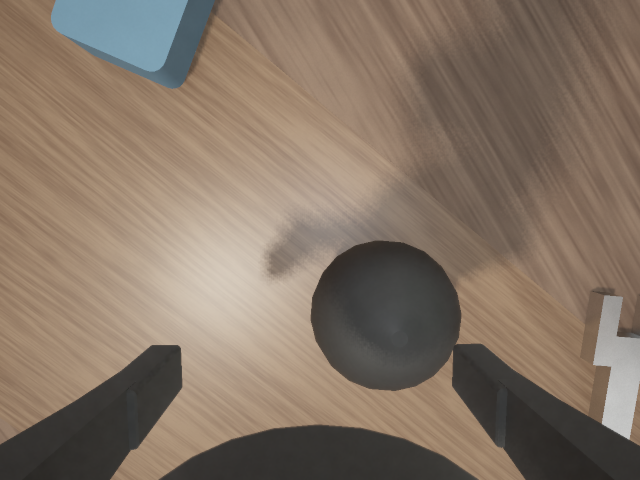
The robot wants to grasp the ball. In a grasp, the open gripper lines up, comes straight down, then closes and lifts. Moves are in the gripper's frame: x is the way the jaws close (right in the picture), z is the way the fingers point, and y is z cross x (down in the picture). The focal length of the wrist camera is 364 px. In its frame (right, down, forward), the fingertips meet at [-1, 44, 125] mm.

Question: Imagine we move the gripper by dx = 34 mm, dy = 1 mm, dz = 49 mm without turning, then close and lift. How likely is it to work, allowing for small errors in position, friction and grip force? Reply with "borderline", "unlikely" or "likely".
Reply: likely

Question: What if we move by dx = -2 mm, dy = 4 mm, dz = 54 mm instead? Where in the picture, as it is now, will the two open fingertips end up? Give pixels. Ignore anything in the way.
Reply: [219, 325] and [407, 325]

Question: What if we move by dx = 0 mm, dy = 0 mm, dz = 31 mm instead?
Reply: [209, 335] and [425, 334]
